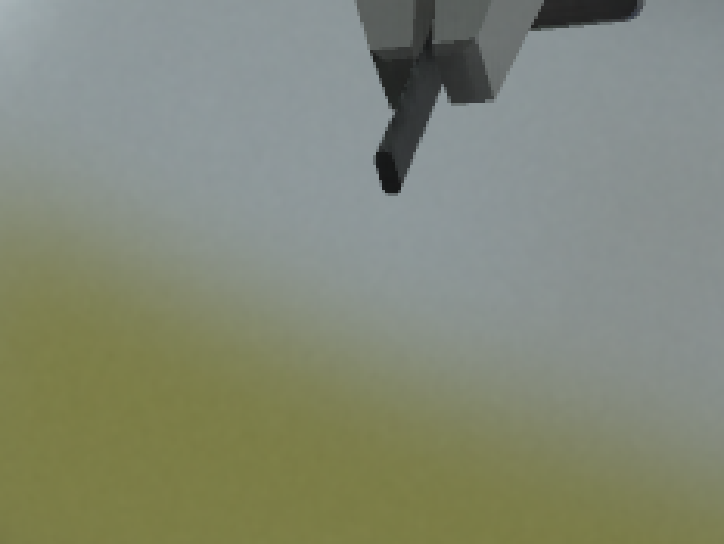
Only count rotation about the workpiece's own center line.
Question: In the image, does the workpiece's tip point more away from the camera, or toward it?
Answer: toward
